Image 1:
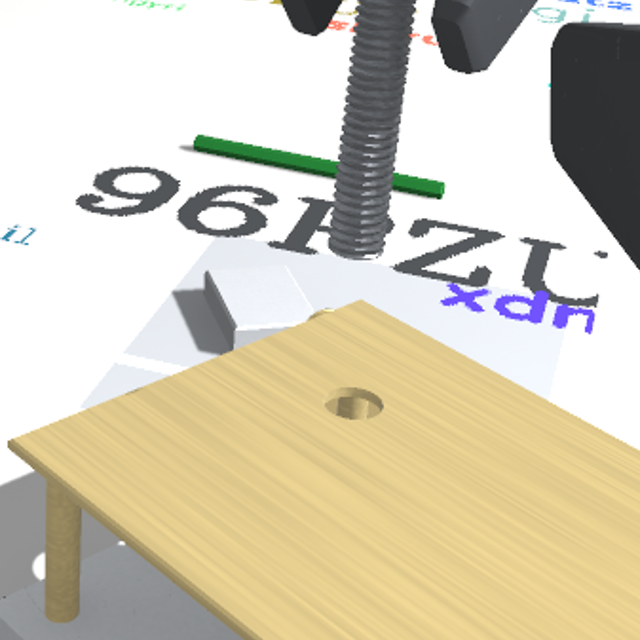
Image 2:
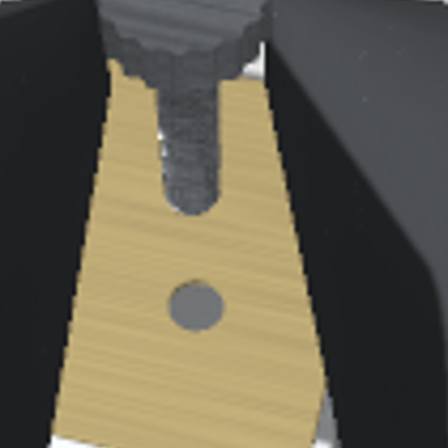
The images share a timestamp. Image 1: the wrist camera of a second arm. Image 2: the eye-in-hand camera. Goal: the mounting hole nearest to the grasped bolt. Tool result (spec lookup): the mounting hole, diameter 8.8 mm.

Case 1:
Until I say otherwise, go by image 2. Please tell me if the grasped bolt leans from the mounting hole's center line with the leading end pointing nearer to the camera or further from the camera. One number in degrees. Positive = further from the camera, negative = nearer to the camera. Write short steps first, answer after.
Leading end at (192, 192)
30 mm back along its center line: (186, 74)
If it were straight, that would be at (186, 63)
The difference has a component of 11.3 px nearer to the camera
At about 6.65 px/mm, that's 11.3 / 6.65 = 1.7 mm
Its back end leans asin(1.7 / 30) = 3° that way, so its leading end points further from the camera
Final answer: 3
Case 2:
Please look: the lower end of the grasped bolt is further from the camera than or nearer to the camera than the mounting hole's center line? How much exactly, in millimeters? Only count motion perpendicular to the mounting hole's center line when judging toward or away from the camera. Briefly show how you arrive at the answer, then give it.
Image 2: leading end at (192, 192), mounting hole at (196, 305)
Image 1: leading end at (355, 249), mounting hole at (353, 403)
Let g be the gap along the axis, d the offset away from image 2's camera, and s the offset to the right in image 2
s ≈ 0.2 mm
In image 2 it looks 15.6 mm out along the axis: 0.44 g + 0.9 d = 15.6
In image 1 it looks 20.6 mm out along the axis: 0.85 g - 0.48 d + 0.21 s = 20.6
Solving: g = 26.6 mm, d = 4.3 mm
Final answer: further, 4.3 mm
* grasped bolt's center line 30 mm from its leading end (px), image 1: (382, 37)
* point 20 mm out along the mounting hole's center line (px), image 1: (366, 281)
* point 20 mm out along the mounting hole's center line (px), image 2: (193, 242)
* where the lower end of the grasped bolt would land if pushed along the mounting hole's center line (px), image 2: (196, 279)
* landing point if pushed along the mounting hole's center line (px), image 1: (338, 416)
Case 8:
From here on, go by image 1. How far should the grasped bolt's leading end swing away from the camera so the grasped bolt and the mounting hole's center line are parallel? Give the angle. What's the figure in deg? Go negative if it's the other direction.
3
